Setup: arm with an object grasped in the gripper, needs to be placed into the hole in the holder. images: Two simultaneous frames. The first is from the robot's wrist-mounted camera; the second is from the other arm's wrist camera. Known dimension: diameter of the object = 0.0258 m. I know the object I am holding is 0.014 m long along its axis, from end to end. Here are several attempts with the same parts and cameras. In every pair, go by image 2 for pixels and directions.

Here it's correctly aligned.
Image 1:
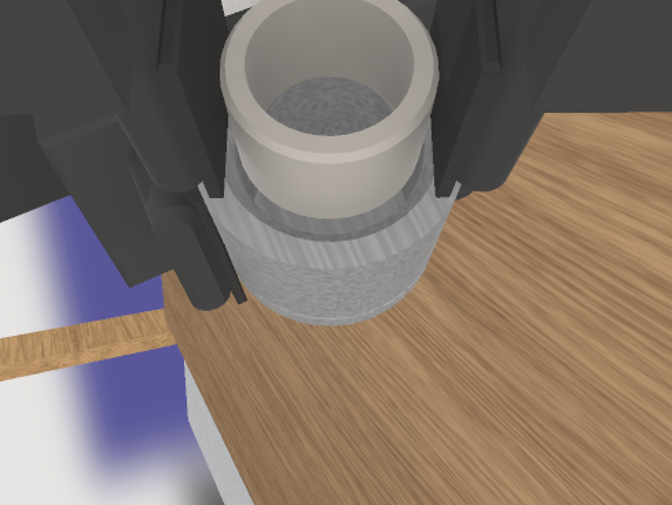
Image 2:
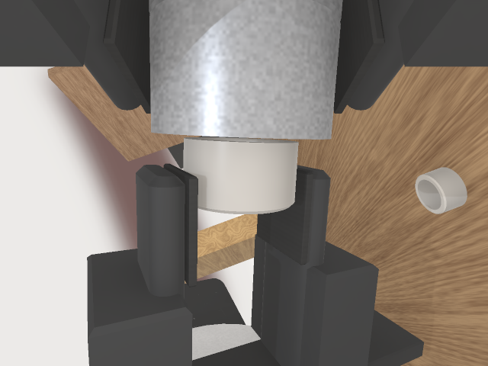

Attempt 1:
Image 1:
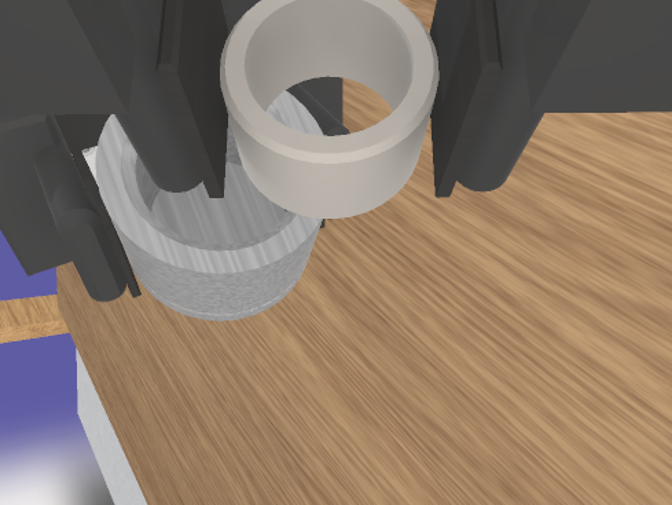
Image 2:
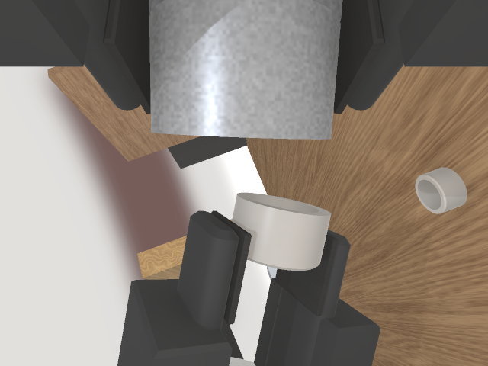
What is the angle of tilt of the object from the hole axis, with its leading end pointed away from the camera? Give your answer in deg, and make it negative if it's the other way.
+5

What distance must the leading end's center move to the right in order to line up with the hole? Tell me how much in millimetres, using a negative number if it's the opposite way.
-11

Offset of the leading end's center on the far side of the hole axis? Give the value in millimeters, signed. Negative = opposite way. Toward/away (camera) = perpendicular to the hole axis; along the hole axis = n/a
+12

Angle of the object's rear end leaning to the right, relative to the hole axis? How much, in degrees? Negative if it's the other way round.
-9
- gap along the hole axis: 18 mm

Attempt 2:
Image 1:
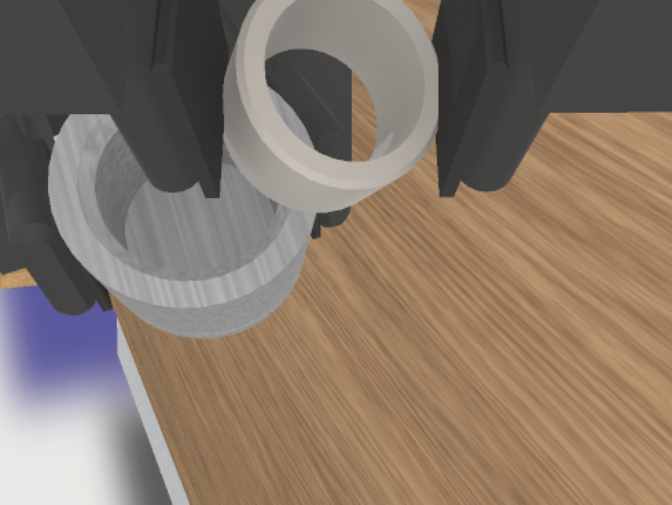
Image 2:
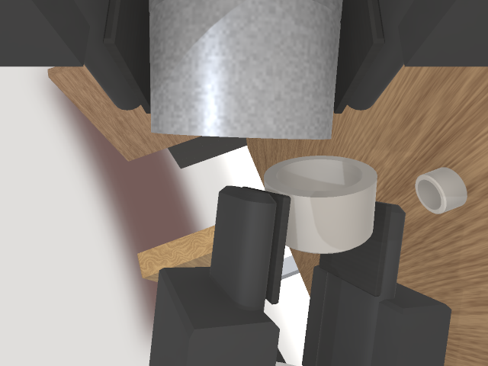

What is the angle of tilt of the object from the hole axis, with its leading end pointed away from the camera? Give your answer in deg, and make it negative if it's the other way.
-14

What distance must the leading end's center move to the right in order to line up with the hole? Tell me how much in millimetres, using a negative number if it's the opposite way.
-18

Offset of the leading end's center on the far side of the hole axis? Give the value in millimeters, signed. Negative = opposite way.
+4

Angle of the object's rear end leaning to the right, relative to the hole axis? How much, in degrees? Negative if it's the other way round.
+6
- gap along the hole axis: 8 mm
